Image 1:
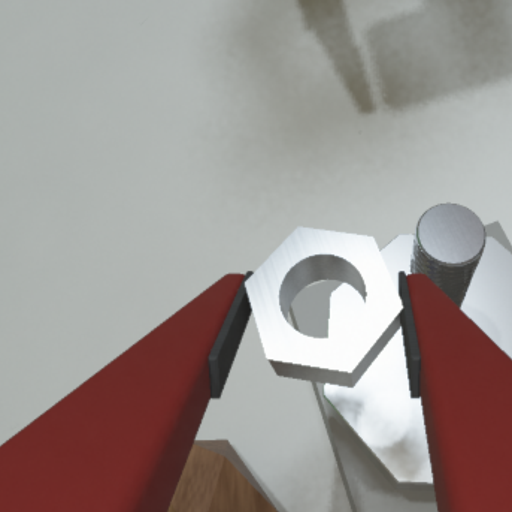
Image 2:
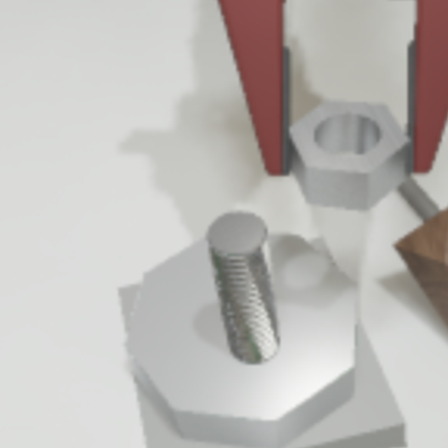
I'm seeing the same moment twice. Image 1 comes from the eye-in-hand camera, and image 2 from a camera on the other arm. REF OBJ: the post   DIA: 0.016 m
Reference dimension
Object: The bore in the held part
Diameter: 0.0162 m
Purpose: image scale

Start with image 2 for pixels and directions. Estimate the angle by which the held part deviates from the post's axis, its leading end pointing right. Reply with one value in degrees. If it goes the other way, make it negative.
-1
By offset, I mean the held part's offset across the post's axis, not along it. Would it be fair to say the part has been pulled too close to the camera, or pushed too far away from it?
pushed
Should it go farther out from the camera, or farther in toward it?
Farther in toward the camera, 16.3 mm.
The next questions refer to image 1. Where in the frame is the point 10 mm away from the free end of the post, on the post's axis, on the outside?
(457,211)
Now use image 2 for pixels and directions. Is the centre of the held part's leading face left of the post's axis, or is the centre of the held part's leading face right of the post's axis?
Right
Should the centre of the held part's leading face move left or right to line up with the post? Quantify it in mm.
Left, 28.7 mm
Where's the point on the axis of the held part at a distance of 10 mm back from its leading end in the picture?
(346,145)
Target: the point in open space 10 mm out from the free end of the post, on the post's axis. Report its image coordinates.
(232,205)
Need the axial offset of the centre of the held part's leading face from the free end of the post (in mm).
1.2 mm
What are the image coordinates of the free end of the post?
(236,231)
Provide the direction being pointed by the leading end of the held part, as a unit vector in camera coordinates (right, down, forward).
[0.17, 0.66, 0.73]
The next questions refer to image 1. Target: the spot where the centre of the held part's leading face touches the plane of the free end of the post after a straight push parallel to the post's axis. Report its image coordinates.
(327,319)
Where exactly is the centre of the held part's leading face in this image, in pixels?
(327,317)
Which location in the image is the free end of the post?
(451,232)
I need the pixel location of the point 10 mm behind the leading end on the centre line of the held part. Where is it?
(324,301)
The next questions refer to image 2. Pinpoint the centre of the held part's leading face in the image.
(346,173)
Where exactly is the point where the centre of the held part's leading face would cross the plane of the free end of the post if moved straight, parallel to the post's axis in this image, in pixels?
(346,177)
